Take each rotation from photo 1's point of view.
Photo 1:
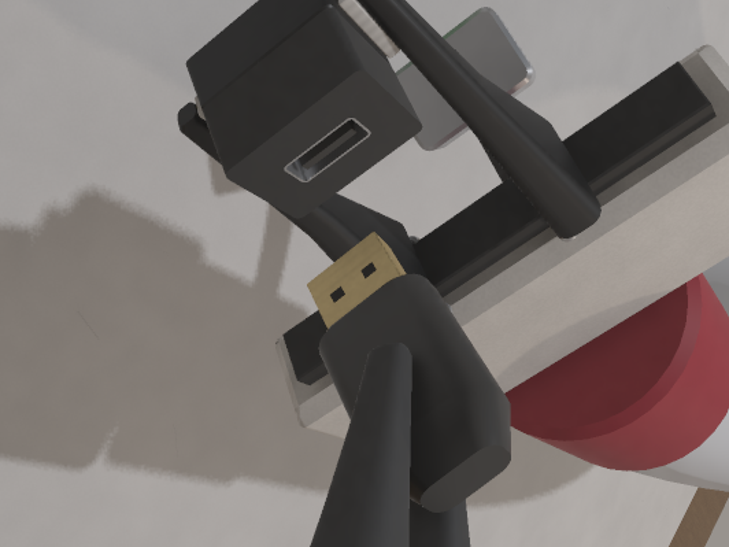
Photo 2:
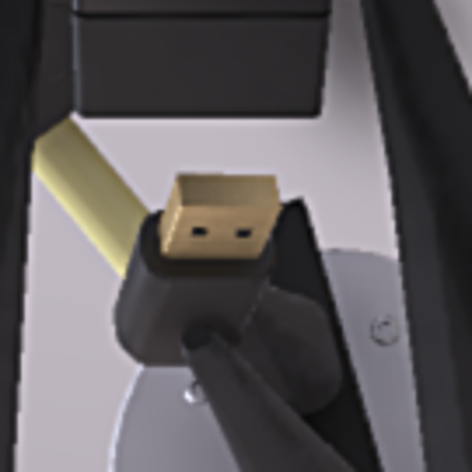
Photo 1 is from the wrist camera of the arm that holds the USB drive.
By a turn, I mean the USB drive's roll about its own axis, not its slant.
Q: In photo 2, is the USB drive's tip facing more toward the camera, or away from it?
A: toward
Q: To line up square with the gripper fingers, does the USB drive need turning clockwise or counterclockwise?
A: clockwise
